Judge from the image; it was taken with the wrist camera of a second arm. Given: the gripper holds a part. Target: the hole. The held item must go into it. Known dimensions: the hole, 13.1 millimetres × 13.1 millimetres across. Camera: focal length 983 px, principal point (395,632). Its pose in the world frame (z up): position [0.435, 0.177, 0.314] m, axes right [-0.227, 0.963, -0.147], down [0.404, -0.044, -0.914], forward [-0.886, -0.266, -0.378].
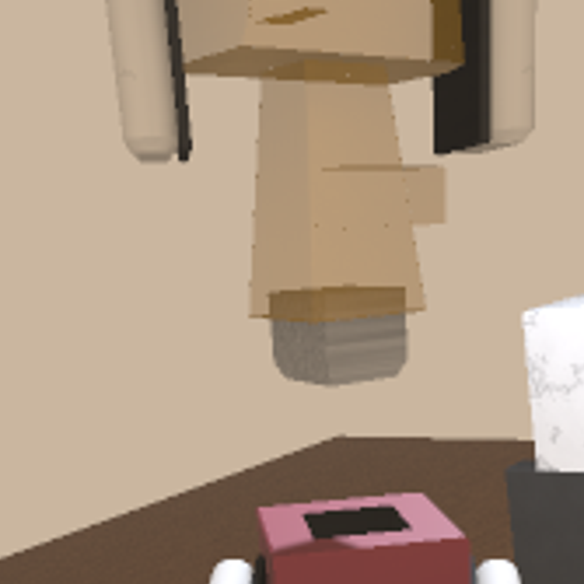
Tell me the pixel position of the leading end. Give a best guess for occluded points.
(341,377)
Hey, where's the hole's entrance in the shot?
(355,521)
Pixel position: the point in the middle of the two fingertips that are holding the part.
(326,153)
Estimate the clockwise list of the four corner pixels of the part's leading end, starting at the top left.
(286,379), (349,370), (396,376), (331,386)
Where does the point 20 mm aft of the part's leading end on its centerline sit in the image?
(331,216)
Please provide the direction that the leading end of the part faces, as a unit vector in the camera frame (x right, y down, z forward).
[0.04, 0.92, 0.38]
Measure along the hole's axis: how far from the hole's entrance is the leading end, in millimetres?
17.9 mm
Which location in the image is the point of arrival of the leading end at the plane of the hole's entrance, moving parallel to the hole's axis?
(349,507)
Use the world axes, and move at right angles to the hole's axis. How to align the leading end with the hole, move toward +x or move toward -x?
+x
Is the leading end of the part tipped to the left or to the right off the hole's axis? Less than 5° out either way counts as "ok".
ok
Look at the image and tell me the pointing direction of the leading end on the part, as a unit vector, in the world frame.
[0.02, -0.11, -0.99]
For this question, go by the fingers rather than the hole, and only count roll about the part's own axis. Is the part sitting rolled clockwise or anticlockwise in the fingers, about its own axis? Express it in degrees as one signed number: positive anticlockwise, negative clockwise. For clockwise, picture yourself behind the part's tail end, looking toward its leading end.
26
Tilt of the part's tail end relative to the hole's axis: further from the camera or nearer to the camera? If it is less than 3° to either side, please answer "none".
none
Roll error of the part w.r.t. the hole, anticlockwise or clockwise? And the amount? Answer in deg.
anticlockwise, 26°
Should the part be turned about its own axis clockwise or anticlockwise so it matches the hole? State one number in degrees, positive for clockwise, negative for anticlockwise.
26
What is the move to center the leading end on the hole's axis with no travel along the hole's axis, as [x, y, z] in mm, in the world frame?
[6.7, 2.7, -0.1]
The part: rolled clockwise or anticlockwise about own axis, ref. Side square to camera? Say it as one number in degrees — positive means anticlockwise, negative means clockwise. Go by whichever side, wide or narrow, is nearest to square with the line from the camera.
35
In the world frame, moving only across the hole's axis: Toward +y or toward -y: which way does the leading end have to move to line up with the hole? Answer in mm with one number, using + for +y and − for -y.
2.7
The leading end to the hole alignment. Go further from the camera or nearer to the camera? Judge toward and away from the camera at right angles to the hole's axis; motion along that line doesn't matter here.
nearer
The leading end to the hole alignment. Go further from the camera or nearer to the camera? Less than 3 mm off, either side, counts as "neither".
nearer
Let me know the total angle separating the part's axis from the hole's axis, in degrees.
0°
